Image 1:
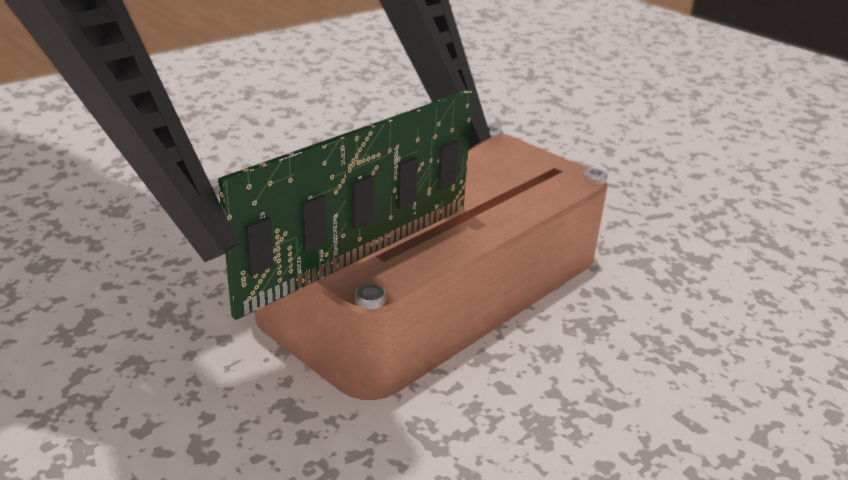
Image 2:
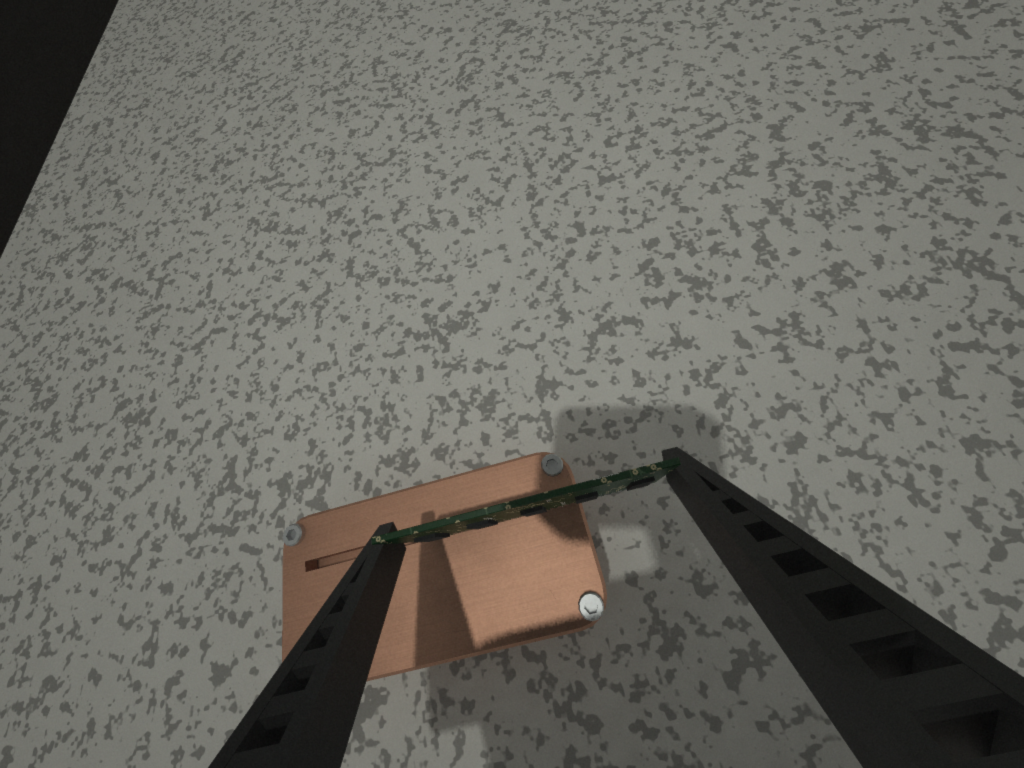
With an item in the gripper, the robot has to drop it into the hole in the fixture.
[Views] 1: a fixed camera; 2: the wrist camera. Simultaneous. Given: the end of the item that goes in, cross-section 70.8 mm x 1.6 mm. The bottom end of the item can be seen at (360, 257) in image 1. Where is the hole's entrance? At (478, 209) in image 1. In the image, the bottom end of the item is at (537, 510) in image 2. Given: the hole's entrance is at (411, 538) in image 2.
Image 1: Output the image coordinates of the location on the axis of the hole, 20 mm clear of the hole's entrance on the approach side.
(485, 141)
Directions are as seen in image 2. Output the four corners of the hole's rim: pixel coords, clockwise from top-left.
(305, 561), (520, 504), (522, 515), (305, 572)
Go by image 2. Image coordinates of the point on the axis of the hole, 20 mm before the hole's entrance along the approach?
(379, 540)
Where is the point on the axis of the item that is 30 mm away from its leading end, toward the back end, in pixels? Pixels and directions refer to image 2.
(522, 503)
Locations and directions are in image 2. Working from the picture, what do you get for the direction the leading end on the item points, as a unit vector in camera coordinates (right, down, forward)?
[0.17, 0.36, 0.92]
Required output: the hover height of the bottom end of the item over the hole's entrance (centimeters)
0.2 cm
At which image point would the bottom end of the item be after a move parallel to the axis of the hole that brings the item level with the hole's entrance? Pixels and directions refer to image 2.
(538, 510)
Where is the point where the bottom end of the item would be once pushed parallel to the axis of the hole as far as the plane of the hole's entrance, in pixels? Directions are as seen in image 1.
(360, 264)
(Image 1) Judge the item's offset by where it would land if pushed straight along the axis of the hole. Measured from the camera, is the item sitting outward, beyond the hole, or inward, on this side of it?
Inward
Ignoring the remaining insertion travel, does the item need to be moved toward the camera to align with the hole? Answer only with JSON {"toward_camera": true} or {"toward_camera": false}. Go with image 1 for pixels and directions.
{"toward_camera": false}
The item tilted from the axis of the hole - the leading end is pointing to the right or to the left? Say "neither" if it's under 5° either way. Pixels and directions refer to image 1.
neither
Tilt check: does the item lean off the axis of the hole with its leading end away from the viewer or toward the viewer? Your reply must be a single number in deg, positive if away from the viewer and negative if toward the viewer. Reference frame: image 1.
0
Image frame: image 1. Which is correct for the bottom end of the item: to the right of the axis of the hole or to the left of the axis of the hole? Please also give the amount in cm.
left, 2.9 cm
